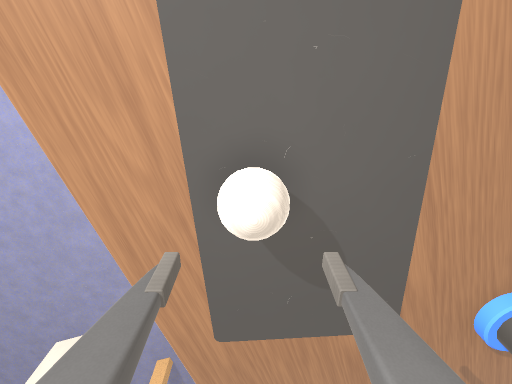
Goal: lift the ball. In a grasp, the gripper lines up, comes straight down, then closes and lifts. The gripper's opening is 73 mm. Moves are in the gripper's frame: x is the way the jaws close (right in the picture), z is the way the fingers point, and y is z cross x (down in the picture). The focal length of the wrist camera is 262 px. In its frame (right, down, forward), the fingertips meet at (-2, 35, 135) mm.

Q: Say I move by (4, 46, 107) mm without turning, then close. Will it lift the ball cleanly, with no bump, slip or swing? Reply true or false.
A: false

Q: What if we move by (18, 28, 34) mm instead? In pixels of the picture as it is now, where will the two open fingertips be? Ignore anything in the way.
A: (223, 262) and (331, 262)

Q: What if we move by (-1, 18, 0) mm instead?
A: (182, 287) and (317, 287)
